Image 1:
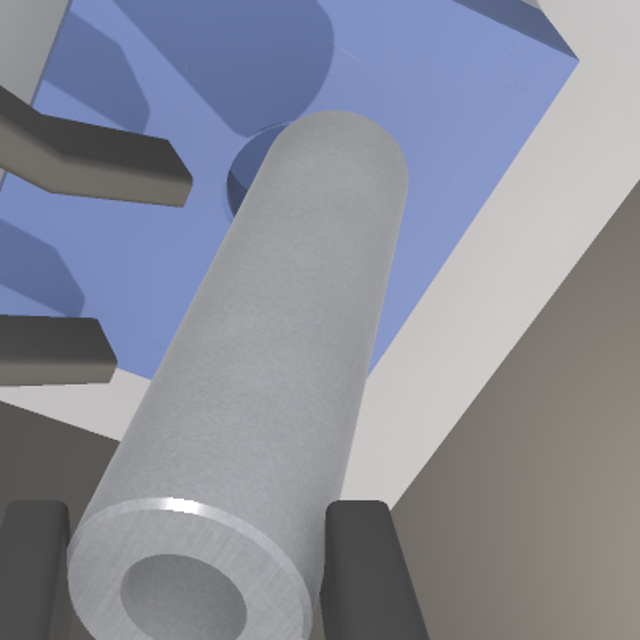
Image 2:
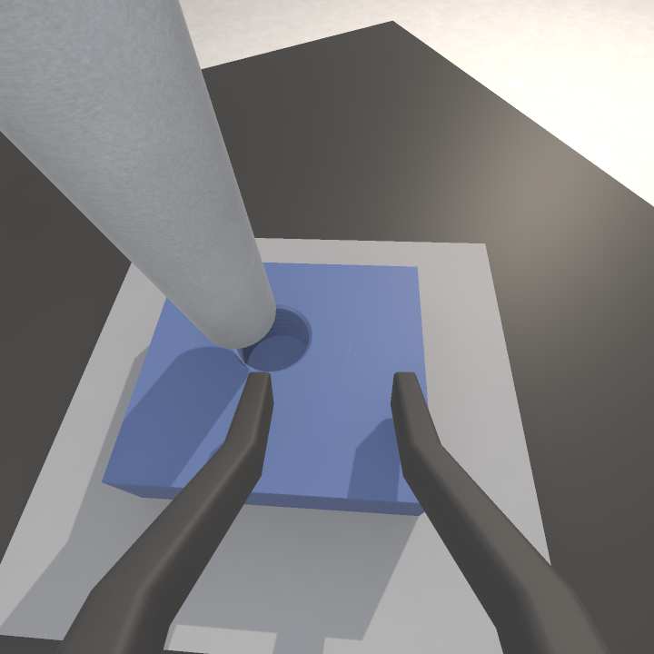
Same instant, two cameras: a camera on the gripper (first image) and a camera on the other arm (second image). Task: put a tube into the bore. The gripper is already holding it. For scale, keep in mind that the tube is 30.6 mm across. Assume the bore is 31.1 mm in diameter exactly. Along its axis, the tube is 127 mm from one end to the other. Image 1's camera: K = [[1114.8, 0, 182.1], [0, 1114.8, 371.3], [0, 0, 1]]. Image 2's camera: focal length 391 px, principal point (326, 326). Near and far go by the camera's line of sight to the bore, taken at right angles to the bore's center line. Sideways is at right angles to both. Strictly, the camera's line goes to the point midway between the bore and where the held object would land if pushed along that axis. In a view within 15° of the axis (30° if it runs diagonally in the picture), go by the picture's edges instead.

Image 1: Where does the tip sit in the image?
(335, 180)
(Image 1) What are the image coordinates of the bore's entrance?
(294, 190)
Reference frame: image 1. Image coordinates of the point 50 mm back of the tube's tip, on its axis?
(294, 293)
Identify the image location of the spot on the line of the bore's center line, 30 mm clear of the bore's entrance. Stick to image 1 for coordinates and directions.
(305, 257)
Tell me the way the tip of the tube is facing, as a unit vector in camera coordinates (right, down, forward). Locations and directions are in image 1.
[0.25, -0.53, 0.81]
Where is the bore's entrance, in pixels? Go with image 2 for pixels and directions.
(272, 336)
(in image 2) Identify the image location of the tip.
(237, 311)
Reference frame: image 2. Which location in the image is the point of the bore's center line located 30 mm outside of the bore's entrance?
(259, 293)
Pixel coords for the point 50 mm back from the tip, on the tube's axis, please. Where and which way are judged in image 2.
(198, 246)
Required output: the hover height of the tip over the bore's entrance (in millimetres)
15.1 mm
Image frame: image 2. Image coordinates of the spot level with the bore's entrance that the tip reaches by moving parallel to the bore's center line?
(245, 331)
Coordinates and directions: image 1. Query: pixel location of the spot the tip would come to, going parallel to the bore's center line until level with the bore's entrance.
(328, 149)
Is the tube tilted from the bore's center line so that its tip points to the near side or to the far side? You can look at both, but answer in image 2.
far side
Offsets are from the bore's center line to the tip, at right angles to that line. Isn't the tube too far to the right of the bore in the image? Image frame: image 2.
No
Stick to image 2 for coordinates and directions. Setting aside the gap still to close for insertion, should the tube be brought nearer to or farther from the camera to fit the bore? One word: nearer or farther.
nearer
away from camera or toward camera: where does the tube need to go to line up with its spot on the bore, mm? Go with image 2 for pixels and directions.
toward camera, 7.0 mm
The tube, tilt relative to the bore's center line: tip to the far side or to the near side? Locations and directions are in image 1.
far side
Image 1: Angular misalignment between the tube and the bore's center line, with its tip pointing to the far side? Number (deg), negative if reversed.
6
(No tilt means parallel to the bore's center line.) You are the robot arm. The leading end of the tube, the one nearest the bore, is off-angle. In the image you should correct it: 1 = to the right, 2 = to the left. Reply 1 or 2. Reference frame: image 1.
2
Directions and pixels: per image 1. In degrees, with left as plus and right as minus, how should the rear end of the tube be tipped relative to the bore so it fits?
-13°
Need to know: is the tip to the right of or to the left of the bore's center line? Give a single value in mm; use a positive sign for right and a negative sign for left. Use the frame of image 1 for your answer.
8.9
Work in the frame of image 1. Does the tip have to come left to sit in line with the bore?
yes
